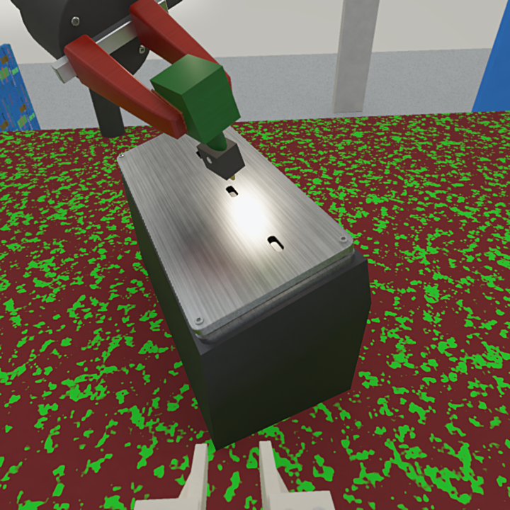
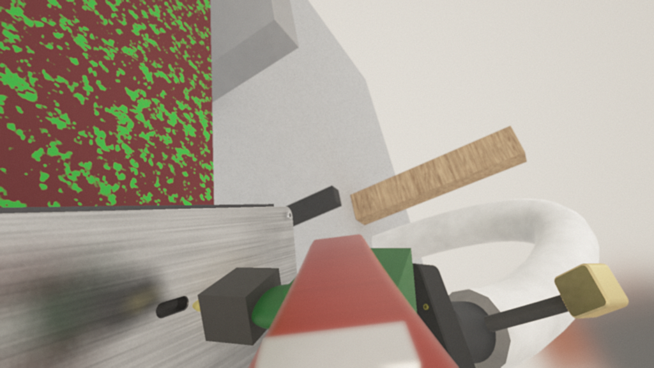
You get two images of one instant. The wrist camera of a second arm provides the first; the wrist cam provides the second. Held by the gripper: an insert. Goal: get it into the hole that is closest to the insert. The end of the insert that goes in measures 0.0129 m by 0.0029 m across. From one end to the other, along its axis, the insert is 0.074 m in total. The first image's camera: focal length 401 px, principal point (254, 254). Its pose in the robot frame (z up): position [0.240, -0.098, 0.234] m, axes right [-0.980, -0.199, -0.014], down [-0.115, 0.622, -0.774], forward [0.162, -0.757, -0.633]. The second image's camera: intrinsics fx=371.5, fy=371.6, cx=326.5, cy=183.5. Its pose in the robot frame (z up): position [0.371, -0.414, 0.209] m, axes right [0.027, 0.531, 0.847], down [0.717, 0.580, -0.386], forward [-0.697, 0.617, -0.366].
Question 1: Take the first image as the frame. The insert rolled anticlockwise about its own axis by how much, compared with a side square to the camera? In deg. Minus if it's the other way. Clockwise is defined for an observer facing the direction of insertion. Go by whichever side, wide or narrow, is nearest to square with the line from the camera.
23

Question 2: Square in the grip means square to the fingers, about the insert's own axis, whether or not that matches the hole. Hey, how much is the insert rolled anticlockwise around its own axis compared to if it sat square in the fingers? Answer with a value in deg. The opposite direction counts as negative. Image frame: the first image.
-2

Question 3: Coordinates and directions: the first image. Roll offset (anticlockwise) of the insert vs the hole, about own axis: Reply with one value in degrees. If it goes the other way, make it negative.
13

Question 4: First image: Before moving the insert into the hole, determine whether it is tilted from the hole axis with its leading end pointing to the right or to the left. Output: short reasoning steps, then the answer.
Leading end at (230, 177)
50 mm back along its center line: (202, 112)
If it were straight, that would be at (204, 108)
The difference has a component of 3.5 px to the left
At about 1.72 px/mm, that's 3.5 / 1.72 = 2.0 mm
Its rear end leans asin(2.0 / 50) = 2° that way, so its leading end points to the right
Answer: Right

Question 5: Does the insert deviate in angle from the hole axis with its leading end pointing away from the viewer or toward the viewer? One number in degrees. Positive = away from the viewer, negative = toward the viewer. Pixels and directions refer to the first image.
5

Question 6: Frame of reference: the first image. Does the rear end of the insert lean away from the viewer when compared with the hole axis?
No

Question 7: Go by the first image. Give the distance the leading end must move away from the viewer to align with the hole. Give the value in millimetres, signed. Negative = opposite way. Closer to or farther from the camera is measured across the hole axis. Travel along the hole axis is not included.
1.4

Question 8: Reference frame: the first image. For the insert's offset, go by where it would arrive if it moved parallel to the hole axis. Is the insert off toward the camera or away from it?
toward
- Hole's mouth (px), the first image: (232, 191)
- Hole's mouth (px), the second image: (173, 306)
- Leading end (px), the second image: (201, 300)
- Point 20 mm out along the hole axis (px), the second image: (215, 307)
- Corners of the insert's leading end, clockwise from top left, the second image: (191, 303), (209, 291), (210, 296), (193, 310)
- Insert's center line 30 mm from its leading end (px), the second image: (275, 304)
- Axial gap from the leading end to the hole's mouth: 12.2 mm
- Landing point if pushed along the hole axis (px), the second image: (176, 300)
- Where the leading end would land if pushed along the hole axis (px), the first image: (235, 191)
